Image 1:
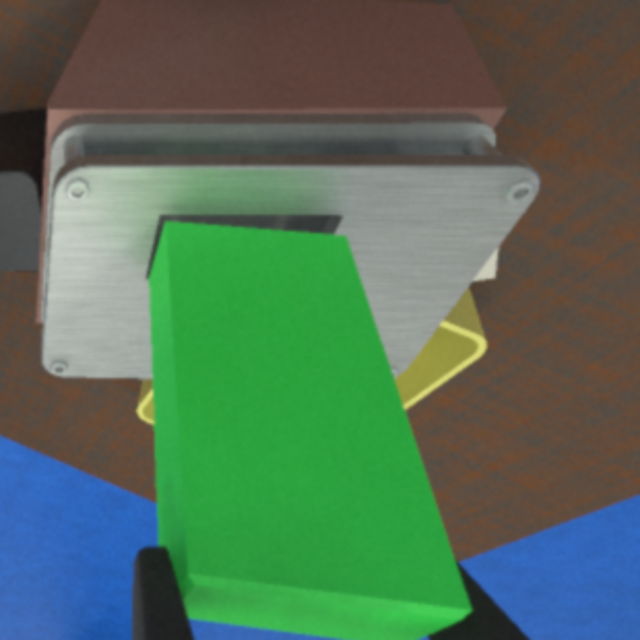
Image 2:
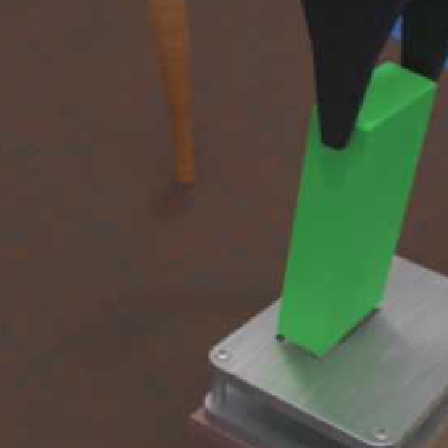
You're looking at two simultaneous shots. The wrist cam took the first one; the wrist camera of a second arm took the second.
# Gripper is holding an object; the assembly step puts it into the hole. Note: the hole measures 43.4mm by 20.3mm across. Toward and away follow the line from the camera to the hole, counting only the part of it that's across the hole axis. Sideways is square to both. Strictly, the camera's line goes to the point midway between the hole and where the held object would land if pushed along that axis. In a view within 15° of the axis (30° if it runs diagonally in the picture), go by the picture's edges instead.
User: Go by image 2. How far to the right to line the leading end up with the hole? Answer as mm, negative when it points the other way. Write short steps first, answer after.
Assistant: Leading end at (330, 317), hole at (329, 323)
Gap along the axis ≈ 2.4 mm
Pushed straight in, it lands at (329, 323)
Its miss has a component of 0.1 px to the right
Scale that way ≈ 2.76 px/mm
Offset = 0.1 / 2.76 = 0.0 mm
So: 0.0
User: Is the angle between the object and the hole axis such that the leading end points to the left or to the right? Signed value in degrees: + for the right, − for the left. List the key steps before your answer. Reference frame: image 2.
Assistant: Leading end at (330, 317)
50 mm back along its center line: (354, 202)
If it were straight, that would be at (352, 193)
The difference has a component of 3.4 px to the right
At about 3.05 px/mm, that's 3.4 / 3.05 = 1.1 mm
Its rear end leans asin(1.1 / 50) = 1° that way, so its leading end points to the left
So: -1
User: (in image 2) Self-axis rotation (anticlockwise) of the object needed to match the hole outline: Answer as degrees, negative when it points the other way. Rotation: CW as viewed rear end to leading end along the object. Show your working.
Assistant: Across its leading end, its midline runs from (311, 307) to (348, 328)
Matched to the hole, that would run from (311, 308) to (349, 328)
So it's rolled about 1° clockwise
So: +1
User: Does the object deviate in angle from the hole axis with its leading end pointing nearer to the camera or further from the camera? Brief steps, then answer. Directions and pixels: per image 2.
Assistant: Leading end at (330, 317)
50 mm back along its center line: (354, 202)
If it were straight, that would be at (352, 193)
The difference has a component of 7.4 px nearer to the camera
At about 1.37 px/mm, that's 7.4 / 1.37 = 5.4 mm
Its rear end leans asin(5.4 / 50) = 6° that way, so its leading end points further from the camera
So: Further
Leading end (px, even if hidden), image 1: (241, 255)
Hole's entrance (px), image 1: (238, 249)
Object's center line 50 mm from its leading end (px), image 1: (269, 419)
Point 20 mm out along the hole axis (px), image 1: (257, 302)
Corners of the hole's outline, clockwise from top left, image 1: (159, 214), (343, 215), (311, 282), (144, 280)
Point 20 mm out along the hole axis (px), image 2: (337, 276)
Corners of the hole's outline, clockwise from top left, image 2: (272, 338), (335, 289), (381, 309), (322, 361)
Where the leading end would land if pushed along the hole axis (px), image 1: (238, 249)
